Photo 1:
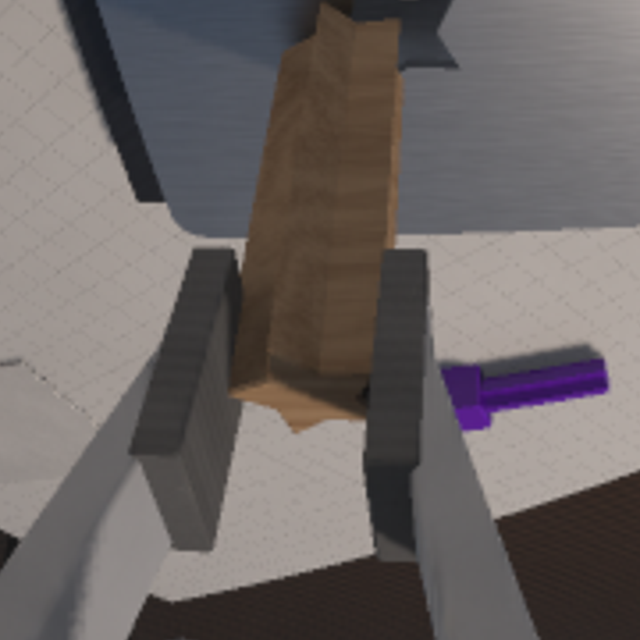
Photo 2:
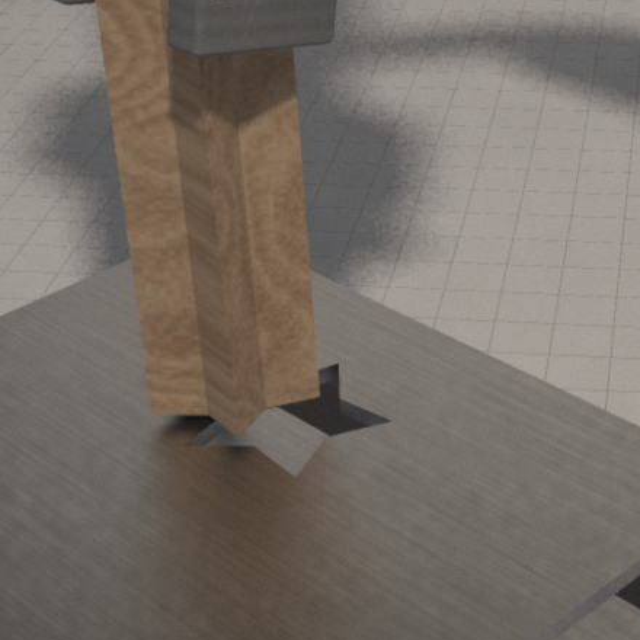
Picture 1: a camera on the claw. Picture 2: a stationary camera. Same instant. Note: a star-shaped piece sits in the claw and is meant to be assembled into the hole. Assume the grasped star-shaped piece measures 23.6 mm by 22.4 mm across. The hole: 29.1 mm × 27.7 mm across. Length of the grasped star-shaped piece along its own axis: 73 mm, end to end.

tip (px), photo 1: [348, 49]
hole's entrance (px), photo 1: [391, 34]
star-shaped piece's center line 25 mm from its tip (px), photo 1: [336, 144]
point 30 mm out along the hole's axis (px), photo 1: [383, 150]
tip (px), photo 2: [235, 393]
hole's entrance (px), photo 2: [285, 415]
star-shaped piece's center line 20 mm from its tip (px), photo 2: [222, 270]
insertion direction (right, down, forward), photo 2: [0.02, 0.87, 0.50]
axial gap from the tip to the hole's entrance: 1 mm
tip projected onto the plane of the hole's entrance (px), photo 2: [236, 400]
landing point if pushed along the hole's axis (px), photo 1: [348, 45]

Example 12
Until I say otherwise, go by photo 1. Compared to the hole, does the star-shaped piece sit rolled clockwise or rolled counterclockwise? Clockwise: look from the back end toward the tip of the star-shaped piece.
clockwise

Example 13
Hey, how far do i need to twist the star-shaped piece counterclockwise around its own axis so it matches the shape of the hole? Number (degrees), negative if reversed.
2

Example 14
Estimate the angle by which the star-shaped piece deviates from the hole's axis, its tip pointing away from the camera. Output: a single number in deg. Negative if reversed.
0

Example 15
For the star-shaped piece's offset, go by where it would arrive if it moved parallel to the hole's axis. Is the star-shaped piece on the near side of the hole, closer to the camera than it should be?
No

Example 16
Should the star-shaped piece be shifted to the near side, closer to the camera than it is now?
Yes

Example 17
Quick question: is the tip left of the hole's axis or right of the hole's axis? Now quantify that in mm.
8 mm left

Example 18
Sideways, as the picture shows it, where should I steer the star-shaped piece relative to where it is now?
Further right
